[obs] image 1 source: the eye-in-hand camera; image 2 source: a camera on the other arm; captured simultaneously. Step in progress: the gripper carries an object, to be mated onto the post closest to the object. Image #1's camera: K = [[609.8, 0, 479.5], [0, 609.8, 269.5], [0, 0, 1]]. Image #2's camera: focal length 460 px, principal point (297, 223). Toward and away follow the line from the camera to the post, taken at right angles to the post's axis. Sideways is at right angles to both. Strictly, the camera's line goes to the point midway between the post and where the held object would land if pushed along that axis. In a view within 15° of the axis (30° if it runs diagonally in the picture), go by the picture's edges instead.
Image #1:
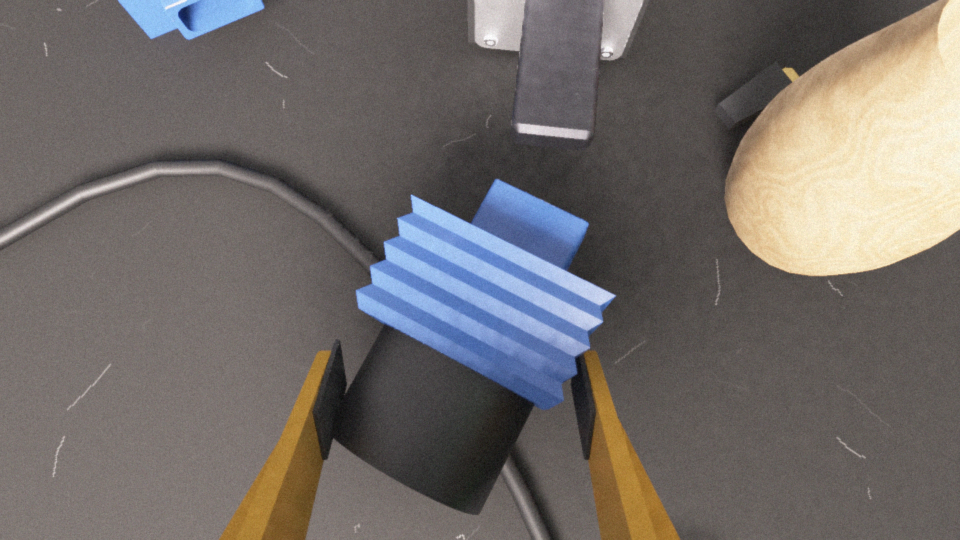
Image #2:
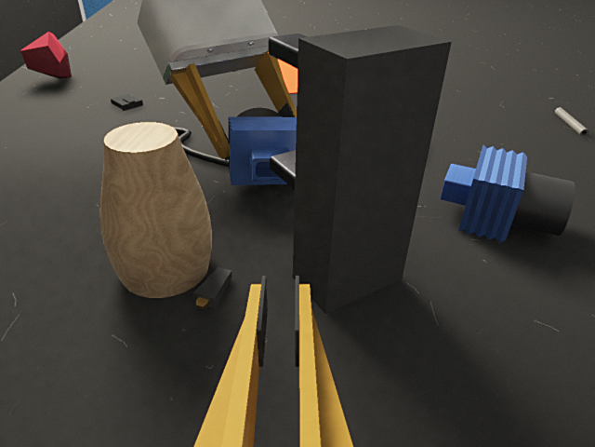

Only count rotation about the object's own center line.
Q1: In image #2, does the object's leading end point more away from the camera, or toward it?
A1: toward
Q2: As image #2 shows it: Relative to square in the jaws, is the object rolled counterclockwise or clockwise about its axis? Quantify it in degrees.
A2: clockwise, 4°
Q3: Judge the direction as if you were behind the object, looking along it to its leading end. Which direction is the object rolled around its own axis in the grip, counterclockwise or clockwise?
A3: counterclockwise
